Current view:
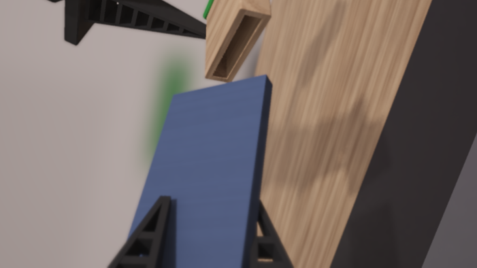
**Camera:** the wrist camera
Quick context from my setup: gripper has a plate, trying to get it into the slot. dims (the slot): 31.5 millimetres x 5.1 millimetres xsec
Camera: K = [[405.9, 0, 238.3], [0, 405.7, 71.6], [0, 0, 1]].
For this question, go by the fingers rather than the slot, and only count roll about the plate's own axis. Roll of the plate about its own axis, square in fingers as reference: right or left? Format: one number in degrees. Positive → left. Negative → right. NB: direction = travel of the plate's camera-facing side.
28

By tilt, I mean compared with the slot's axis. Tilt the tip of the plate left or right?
Left

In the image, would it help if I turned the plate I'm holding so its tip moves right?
No

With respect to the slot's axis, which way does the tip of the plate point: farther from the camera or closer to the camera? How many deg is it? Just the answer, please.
7 degrees farther

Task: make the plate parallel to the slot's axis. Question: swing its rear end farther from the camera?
Yes

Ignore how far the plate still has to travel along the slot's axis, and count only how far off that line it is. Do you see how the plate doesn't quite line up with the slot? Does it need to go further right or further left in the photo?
It needs to go further right.

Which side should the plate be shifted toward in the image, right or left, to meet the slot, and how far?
Right, 4.3 mm

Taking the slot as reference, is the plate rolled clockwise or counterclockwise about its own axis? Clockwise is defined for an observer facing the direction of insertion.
Clockwise

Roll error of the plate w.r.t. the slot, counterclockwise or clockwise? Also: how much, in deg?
43 degrees clockwise

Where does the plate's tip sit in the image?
(221, 89)

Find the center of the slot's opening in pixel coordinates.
(235, 50)

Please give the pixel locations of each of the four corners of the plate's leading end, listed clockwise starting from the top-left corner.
(173, 94), (266, 73), (273, 84), (181, 103)

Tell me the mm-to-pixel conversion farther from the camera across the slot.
2.0

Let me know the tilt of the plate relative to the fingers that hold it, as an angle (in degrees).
15

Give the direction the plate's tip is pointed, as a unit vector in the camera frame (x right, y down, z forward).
[0.14, -0.74, 0.66]

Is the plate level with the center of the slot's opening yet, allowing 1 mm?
No

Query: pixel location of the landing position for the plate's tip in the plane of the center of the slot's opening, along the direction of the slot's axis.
(221, 52)

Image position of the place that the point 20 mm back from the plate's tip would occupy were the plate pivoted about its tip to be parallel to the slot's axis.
(220, 152)
